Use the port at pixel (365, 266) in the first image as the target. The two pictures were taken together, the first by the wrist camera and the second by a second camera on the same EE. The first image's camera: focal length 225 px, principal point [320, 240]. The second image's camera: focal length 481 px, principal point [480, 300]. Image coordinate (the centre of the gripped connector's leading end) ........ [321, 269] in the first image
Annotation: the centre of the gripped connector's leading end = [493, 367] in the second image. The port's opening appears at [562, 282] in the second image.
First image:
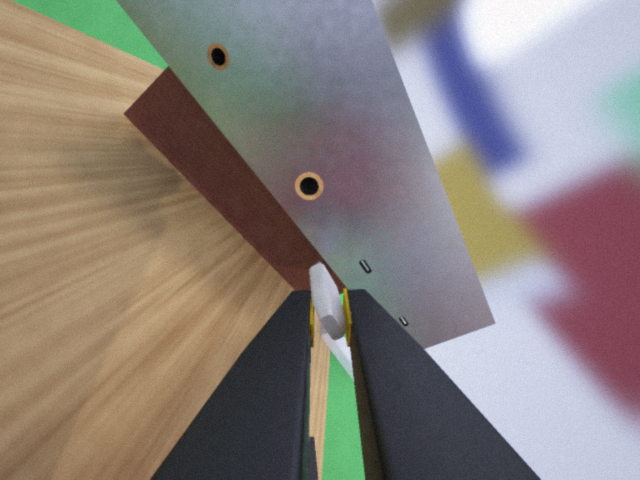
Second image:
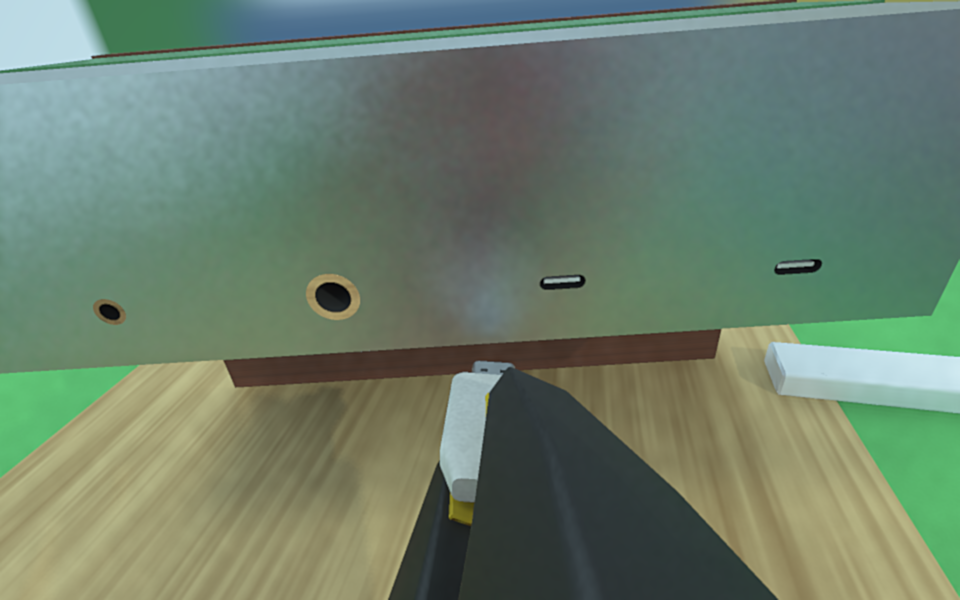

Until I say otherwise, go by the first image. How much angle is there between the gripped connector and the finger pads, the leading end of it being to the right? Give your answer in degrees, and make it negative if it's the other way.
-5

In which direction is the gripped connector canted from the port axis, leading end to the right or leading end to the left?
left

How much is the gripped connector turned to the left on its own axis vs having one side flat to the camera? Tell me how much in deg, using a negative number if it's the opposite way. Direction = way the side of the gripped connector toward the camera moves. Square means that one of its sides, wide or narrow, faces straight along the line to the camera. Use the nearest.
18

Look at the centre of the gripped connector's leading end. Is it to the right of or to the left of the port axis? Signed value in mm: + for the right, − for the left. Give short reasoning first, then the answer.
Leading end at [321, 269], port at [365, 266]
Gap along the axis ≈ 6.3 mm
Pushed straight in, it lands at [321, 260]
Its miss has a component of 42.4 px to the left
Scale that way ≈ 2.27 px/mm
Offset = 42.4 / 2.27 = 18.7 mm
=> -18.7

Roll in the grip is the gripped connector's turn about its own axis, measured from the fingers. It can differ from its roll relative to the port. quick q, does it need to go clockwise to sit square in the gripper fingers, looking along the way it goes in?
yes

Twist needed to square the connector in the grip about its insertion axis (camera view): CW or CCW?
CW

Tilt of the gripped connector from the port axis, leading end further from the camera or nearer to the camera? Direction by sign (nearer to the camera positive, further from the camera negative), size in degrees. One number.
-5

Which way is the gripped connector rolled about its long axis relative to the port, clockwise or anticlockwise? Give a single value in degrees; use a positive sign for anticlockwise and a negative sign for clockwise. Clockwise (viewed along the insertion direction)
-7

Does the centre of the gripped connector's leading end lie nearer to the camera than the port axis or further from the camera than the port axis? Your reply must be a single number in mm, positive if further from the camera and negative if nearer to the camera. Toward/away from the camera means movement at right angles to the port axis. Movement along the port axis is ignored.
-7.4

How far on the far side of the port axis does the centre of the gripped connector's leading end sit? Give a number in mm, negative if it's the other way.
-7.4
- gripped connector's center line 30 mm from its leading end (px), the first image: [331, 323]
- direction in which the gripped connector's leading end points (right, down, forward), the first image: [-0.09, -0.41, 0.91]
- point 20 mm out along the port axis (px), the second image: [583, 345]
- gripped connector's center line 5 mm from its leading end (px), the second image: [493, 381]
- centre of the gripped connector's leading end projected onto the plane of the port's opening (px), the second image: [492, 347]
